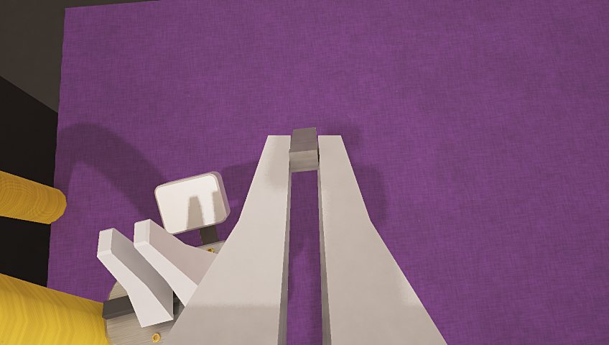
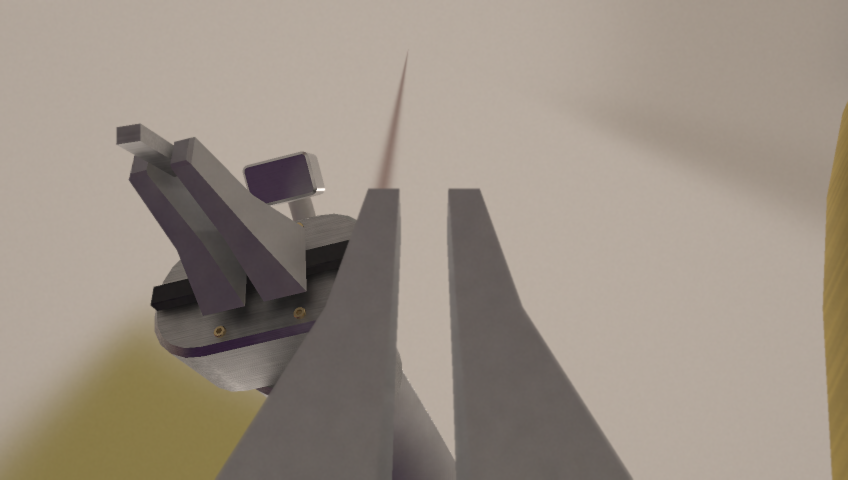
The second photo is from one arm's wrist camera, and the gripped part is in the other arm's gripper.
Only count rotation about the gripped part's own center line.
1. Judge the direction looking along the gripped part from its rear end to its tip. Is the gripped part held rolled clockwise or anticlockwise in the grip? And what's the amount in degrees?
Anticlockwise, 6°
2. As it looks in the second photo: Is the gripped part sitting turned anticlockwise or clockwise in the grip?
Clockwise
